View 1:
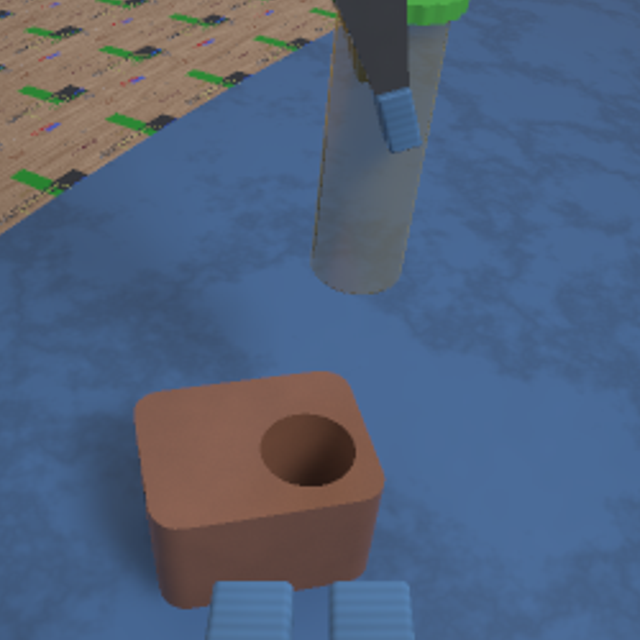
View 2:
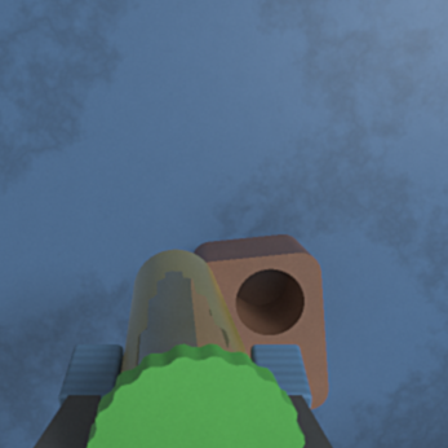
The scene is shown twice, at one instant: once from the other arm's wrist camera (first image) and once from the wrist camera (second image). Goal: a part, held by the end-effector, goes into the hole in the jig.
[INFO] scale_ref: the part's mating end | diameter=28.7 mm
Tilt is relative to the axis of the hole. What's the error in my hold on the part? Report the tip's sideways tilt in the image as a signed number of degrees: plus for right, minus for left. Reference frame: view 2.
-5°
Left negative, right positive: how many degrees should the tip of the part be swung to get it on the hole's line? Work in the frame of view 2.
5°
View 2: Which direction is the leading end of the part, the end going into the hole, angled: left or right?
left
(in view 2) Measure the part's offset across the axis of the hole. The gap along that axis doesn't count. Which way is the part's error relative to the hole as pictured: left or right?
Left
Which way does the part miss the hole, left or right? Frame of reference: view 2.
left
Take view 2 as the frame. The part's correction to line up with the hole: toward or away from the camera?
Away
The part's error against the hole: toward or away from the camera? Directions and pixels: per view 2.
Toward
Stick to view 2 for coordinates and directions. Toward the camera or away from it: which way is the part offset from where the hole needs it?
Toward
